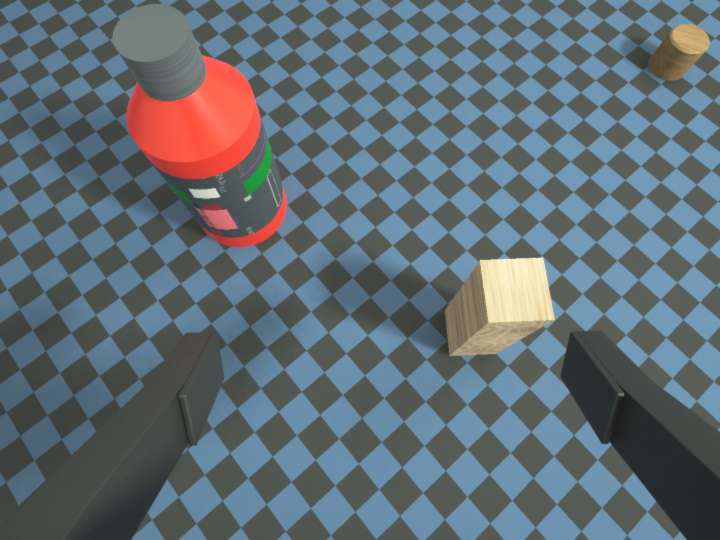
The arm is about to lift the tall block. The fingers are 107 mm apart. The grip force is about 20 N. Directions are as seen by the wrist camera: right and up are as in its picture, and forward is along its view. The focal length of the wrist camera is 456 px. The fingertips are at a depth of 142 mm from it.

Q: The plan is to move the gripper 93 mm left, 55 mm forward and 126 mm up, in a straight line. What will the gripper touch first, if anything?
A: Nothing

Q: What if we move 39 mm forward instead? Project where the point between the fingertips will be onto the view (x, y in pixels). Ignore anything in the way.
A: (385, 336)

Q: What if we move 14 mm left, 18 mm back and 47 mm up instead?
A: (348, 195)
